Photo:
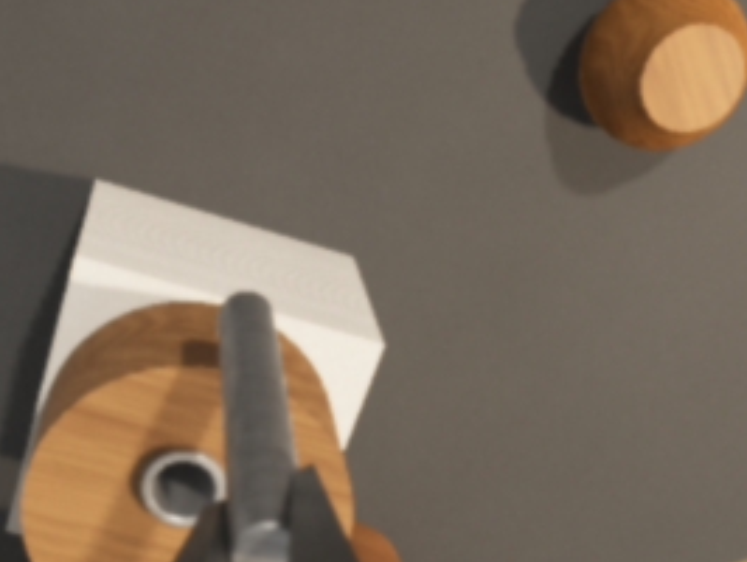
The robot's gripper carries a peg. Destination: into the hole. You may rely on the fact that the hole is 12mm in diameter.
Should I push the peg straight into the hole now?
No. Shift the peg 11.7 mm left and 35.6 mm away from the camera. Then slide it straight in.
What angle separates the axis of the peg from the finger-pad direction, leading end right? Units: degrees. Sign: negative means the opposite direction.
0
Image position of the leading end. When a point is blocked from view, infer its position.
(245, 316)
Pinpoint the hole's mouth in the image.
(183, 490)
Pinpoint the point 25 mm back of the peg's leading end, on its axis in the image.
(251, 375)
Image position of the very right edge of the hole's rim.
(216, 489)
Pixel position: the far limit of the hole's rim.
(184, 519)
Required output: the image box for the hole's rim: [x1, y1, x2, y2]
[151, 461, 216, 519]
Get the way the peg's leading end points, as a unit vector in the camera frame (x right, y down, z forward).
[-0.05, -0.49, 0.87]
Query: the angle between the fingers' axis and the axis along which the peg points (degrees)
7
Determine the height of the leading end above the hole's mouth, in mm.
6.2
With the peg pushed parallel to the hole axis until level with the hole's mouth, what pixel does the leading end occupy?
(244, 303)
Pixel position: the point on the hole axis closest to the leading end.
(183, 507)
